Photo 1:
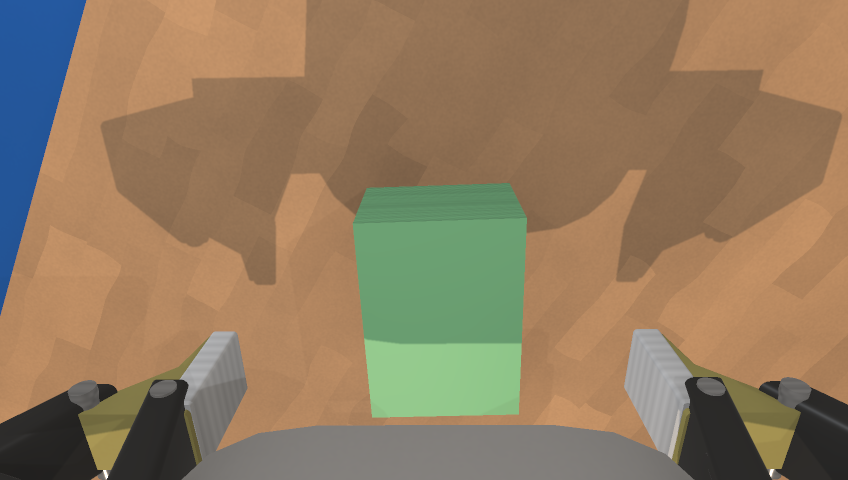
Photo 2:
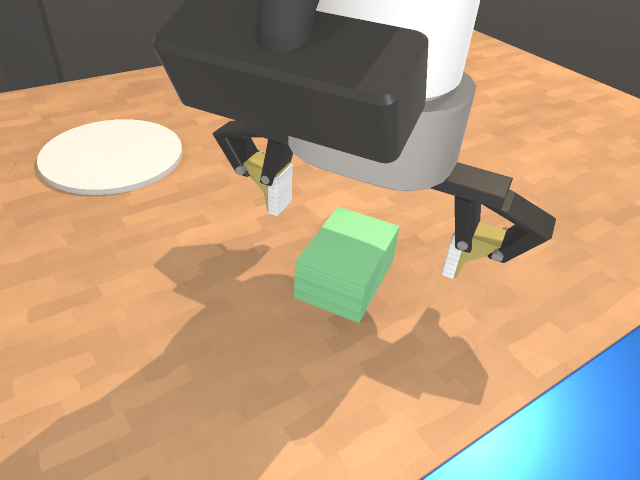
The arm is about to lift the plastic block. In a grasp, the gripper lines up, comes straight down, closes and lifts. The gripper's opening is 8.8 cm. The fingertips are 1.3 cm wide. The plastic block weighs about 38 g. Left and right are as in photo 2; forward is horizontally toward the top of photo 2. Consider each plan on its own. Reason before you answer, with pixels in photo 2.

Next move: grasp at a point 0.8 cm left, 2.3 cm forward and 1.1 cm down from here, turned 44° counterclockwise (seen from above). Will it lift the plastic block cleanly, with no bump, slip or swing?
Open fingertips: [263, 236] and [414, 213]
Their height above the table: 1.2 cm
Way in: clear.
The fingers overlap it by 1.2 cm from their tips.
They meet a corner or a slope.
That's too steep for friction to hold.
Answer: No

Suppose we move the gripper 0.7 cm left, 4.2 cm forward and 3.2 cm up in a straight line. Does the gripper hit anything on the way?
Path of the gripper's tip: [360, 235] to [348, 138]
Height above the table: 2.3 cm to 5.5 cm
Nothing is in the way.
Answer: No.

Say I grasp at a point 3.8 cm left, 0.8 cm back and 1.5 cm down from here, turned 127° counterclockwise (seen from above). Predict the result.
Open fingertips: [274, 213] and [297, 332]
Their height above the table: 0.8 cm
Way in: clear.
The fingers overlap it by 1.6 cm from their tips.
They only catch its edge, so the first finger pushes it aside.
Answer: A finger catches its edge, and pushes it aside.

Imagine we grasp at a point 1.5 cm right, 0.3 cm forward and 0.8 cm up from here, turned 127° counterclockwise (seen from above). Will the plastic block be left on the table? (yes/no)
Open fingertips: [368, 173] and [420, 283]
Their height above the table: 3.1 cm
Way in: clear.
Between the pads: nothing. They close 0.7 cm short of it.
Answer: yes
